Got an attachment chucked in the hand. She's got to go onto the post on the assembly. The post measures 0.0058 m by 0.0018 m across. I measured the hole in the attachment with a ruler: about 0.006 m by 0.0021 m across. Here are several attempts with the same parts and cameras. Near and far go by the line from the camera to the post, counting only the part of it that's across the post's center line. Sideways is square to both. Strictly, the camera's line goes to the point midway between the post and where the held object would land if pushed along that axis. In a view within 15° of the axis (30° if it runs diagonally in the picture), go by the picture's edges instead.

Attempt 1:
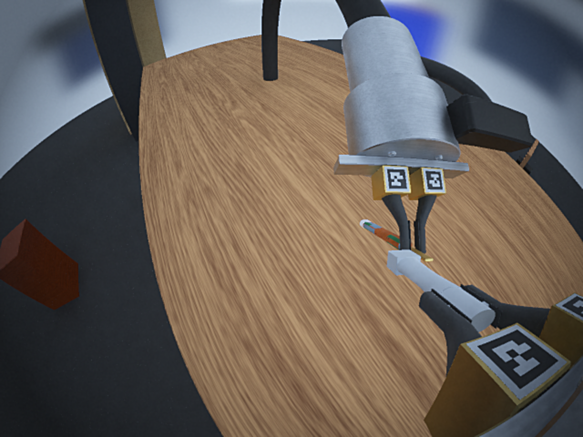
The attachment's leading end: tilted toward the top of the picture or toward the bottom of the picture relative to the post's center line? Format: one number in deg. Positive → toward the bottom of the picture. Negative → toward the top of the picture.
0

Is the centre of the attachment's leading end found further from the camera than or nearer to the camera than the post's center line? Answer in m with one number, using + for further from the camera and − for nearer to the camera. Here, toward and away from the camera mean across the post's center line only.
-0.020
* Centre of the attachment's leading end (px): (398, 258)
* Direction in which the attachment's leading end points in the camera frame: [0.00, -0.14, 0.99]

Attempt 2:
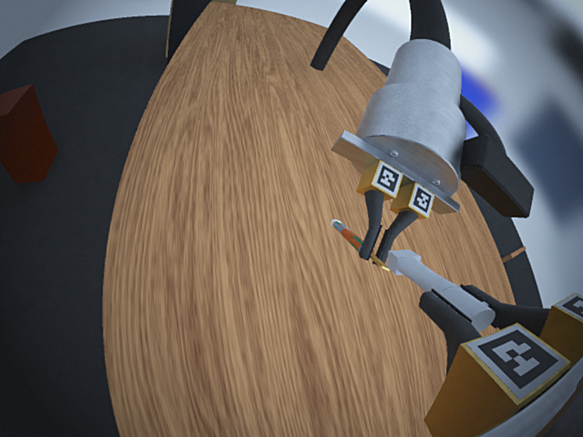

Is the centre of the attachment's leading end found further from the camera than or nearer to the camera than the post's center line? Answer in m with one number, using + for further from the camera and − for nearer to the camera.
0.002

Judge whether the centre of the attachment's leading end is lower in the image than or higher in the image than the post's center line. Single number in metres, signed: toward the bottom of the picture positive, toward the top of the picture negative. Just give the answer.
-0.008
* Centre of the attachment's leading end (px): (398, 258)
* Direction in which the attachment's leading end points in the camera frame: [0.00, -0.14, 0.99]

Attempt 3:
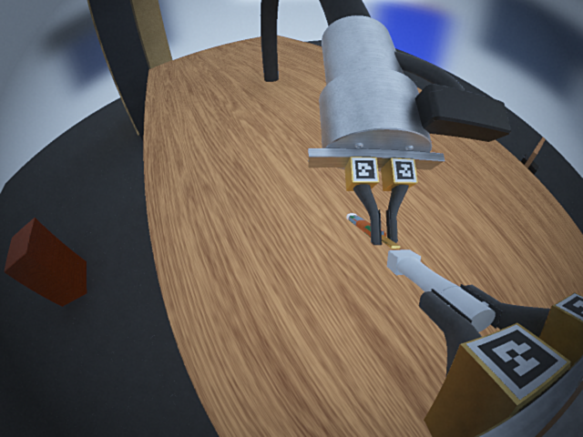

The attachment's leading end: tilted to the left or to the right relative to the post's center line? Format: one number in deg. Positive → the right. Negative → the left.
-2

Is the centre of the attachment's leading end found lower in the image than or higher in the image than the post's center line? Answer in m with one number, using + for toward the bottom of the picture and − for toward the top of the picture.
0.002

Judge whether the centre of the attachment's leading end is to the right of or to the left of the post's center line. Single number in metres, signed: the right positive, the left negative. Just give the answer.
-0.003
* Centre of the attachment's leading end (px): (398, 258)
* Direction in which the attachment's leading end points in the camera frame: [0.00, -0.14, 0.99]

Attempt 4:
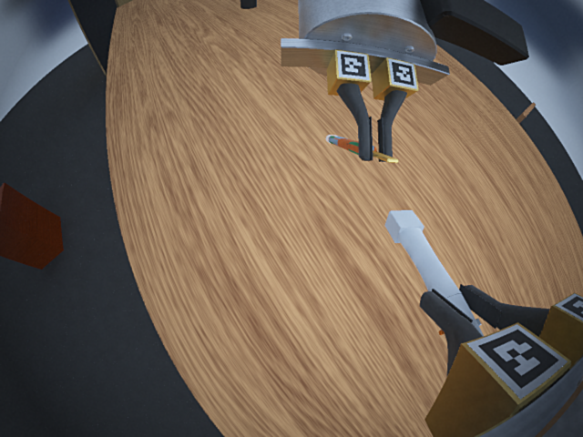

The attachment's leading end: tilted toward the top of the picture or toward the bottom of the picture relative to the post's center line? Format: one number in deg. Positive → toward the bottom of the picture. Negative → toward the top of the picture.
-12

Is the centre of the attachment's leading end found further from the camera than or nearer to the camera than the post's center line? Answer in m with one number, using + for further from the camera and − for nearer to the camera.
0.017

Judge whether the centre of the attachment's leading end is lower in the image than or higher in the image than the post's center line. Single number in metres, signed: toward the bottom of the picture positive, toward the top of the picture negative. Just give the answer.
0.020
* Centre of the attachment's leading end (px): (398, 217)
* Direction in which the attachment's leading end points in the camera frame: [-0.11, -0.62, 0.78]

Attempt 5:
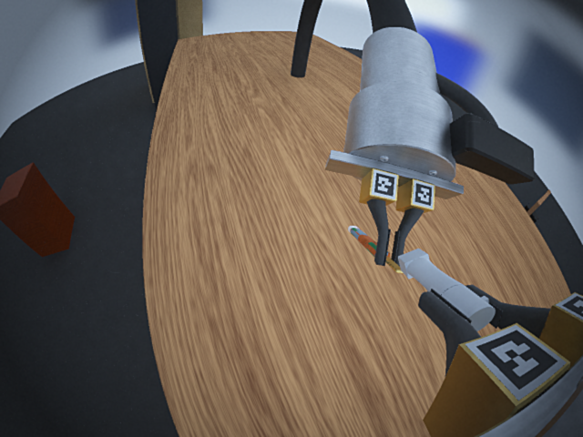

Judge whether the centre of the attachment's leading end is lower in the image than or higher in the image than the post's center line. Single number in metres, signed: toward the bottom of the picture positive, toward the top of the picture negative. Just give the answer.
-0.008
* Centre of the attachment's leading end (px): (410, 259)
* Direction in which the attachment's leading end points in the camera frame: [0.12, -0.11, 0.99]

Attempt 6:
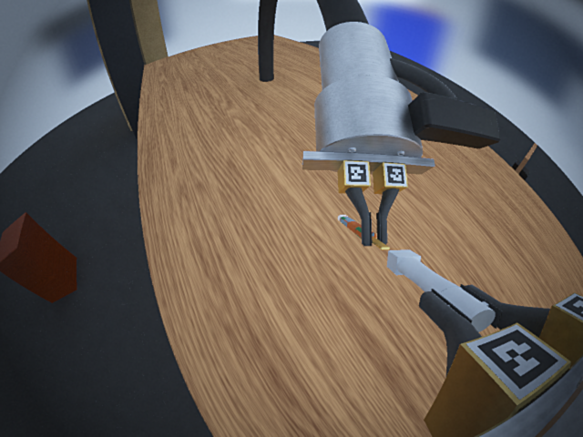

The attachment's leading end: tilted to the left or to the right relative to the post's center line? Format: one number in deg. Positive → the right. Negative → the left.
0

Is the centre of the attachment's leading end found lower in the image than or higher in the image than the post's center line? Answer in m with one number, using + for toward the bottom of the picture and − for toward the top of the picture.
0.000

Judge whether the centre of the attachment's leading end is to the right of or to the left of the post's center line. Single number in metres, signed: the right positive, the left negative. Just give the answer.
0.000
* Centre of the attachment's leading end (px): (398, 258)
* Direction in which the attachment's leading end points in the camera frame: [0.00, -0.14, 0.99]
